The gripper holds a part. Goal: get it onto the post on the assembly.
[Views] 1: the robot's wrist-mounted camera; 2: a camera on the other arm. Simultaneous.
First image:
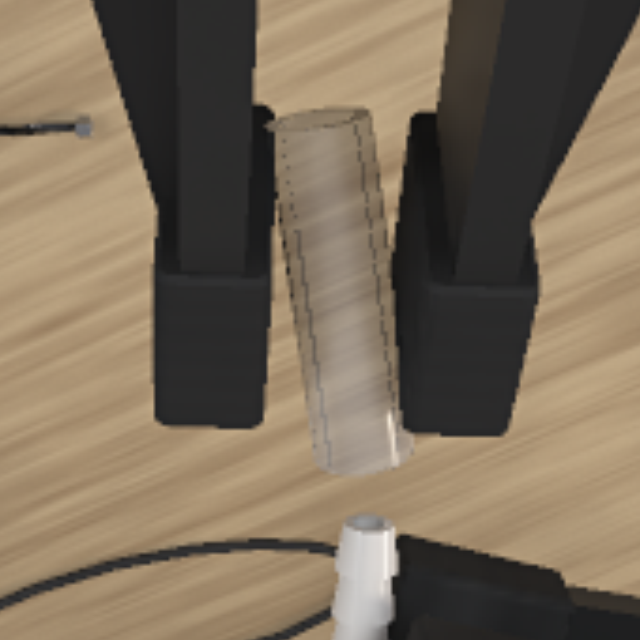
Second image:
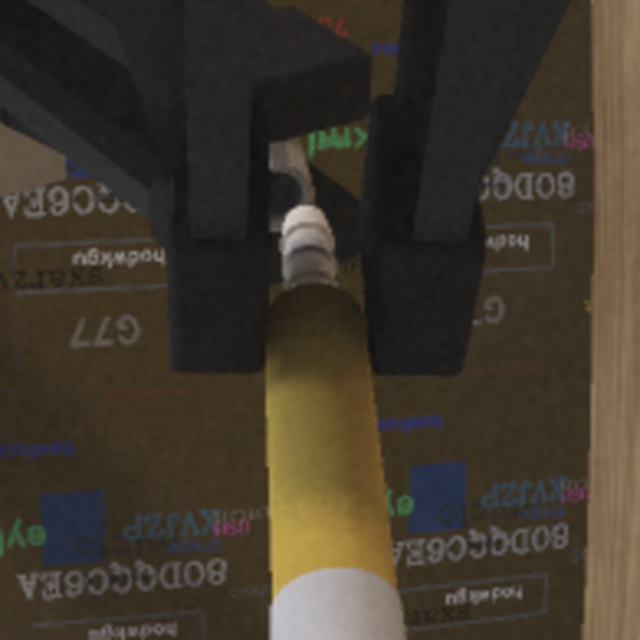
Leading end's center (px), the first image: [364, 456]
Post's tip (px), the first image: [369, 523]
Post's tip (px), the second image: [305, 223]
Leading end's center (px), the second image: [276, 197]
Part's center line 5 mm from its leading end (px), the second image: [273, 182]
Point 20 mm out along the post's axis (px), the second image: [297, 134]
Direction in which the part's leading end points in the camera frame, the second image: [0.04, 0.41, -0.91]
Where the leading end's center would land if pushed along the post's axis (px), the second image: [278, 231]
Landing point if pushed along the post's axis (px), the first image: [359, 535]
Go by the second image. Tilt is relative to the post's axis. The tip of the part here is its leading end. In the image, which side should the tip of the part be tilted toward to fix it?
Left
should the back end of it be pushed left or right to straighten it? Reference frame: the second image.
right
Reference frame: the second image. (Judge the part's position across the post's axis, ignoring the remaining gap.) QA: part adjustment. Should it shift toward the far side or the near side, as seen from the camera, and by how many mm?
Near side, 1 mm
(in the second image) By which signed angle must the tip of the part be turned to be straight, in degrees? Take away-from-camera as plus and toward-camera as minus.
+10.5°
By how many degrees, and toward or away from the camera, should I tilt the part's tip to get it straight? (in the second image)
10.5 degrees, away from the camera.
